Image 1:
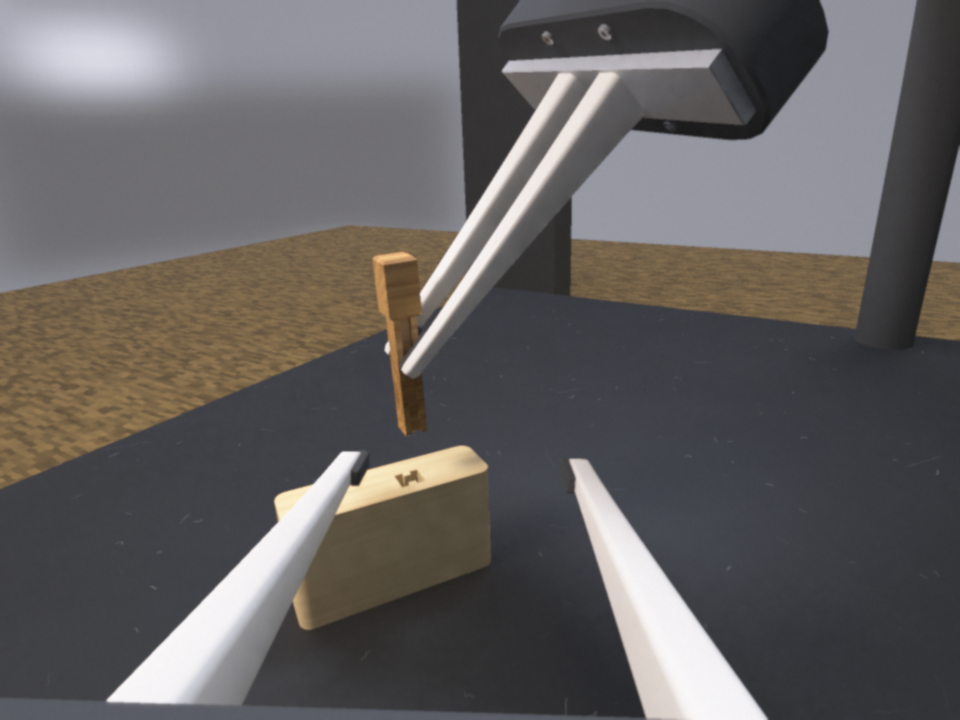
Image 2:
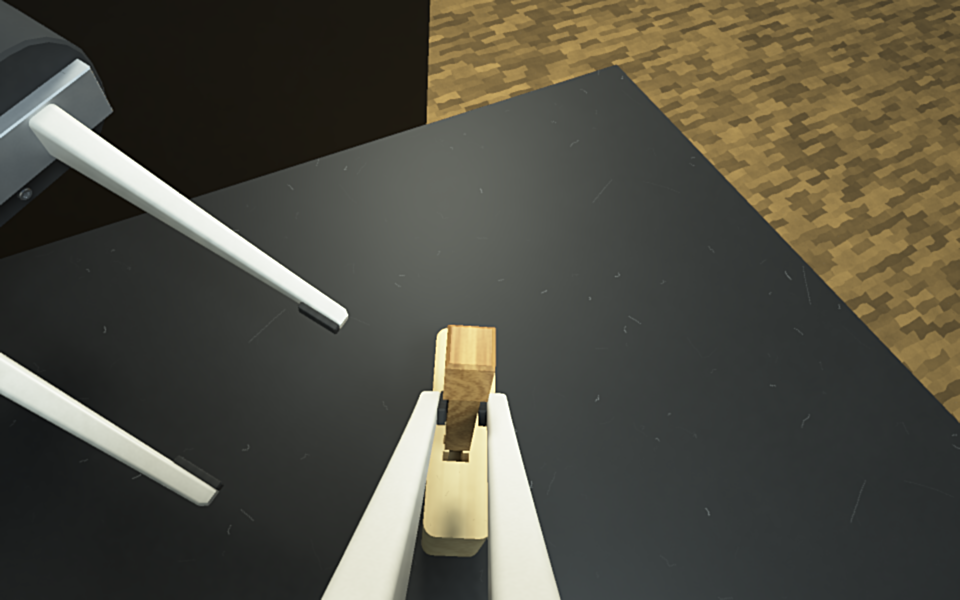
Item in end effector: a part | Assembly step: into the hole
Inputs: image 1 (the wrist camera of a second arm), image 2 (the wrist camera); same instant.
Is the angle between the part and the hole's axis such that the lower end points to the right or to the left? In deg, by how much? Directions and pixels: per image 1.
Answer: Right, 1.3°
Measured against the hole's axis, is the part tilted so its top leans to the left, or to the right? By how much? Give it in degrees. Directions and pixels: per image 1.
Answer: Left, 1.3°
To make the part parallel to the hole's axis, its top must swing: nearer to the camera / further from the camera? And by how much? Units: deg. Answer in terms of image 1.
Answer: Further, 1.6°
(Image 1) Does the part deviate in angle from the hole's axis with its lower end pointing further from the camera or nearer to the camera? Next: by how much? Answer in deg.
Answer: Further, 1.6°
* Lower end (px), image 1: [413, 429]
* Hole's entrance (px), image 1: [409, 477]
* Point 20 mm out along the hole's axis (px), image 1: [405, 433]
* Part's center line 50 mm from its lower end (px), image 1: [399, 306]
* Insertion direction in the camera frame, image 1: [0.04, 0.94, 0.35]
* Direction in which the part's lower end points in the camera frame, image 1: [0.05, 0.92, 0.38]
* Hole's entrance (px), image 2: [456, 448]
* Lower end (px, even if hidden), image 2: [457, 438]
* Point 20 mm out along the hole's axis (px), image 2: [460, 431]
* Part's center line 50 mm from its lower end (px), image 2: [466, 376]
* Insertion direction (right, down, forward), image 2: [-0.10, 0.51, 0.86]
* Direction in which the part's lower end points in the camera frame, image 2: [-0.08, 0.53, 0.84]
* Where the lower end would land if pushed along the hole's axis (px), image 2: [453, 455]
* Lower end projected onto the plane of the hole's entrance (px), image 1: [417, 477]
